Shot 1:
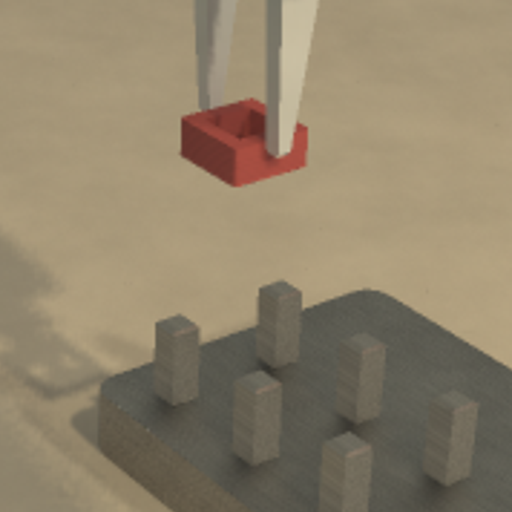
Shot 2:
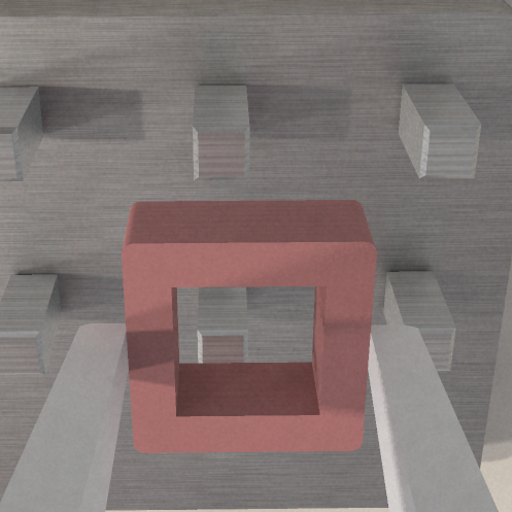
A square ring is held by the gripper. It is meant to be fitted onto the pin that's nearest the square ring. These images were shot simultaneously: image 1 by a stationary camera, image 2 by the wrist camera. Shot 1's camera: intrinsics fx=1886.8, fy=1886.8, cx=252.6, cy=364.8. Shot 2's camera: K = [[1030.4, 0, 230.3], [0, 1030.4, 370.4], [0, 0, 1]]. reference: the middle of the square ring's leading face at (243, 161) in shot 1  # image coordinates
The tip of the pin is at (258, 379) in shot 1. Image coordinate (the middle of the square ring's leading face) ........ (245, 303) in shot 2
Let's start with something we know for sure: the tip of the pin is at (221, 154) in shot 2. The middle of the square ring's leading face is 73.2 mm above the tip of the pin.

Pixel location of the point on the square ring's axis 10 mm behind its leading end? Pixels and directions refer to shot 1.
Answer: (244, 128)
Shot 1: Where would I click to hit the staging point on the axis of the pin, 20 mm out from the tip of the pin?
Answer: (261, 322)
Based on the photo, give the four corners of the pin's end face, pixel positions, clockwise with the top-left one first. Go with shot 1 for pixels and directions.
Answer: (239, 377), (261, 369), (278, 381), (256, 389)
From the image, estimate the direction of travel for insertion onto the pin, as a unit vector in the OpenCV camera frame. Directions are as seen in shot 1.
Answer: [-0.04, 0.86, 0.51]
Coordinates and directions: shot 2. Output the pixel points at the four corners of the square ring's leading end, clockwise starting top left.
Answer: (129, 200), (363, 198), (350, 396), (140, 398)
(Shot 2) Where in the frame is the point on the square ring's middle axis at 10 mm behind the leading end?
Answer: (248, 346)
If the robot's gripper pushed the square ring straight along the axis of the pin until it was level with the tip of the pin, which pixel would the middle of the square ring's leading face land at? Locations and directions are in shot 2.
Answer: (236, 113)
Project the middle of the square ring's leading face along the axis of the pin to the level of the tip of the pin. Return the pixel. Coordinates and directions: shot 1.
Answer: (233, 383)
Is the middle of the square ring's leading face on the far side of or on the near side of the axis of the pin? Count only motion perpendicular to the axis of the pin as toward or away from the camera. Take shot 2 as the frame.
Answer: near side
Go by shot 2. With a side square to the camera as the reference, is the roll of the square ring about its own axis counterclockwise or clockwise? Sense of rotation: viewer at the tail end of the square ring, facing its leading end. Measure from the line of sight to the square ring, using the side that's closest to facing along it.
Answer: clockwise
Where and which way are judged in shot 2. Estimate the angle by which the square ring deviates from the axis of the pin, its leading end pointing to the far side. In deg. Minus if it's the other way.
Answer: 0
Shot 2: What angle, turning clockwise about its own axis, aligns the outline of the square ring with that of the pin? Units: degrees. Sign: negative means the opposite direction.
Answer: 0
